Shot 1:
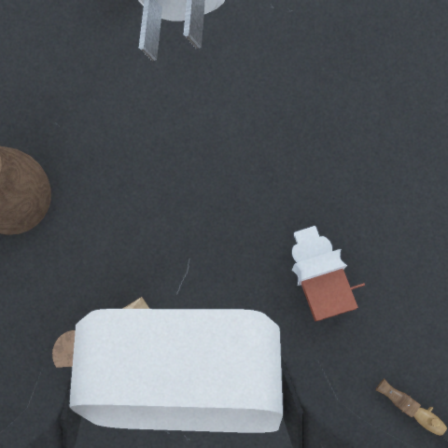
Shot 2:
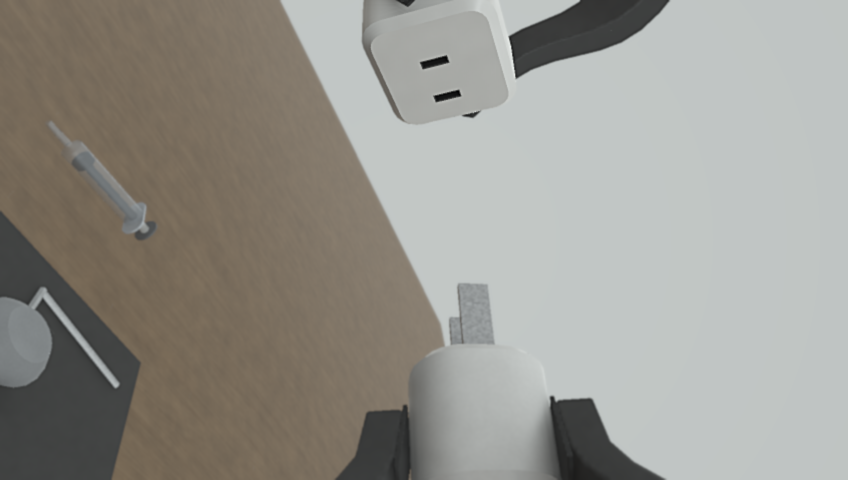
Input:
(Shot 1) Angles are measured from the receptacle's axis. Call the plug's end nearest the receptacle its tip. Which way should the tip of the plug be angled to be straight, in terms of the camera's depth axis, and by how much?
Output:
Toward the camera, 3°

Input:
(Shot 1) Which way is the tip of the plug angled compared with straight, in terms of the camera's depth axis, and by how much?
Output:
Away from the camera, 3°

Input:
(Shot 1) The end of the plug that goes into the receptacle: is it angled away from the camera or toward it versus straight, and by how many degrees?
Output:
Away from the camera, 3°

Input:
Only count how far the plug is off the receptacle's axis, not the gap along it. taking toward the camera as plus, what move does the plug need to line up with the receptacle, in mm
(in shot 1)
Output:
-2.4 mm

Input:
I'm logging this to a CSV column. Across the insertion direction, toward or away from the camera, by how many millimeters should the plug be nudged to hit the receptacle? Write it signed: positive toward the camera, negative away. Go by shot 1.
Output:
-2.4

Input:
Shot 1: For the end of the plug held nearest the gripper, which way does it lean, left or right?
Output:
right

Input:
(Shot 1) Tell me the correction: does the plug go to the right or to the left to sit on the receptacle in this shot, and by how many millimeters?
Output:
To the right, 1.9 millimeters
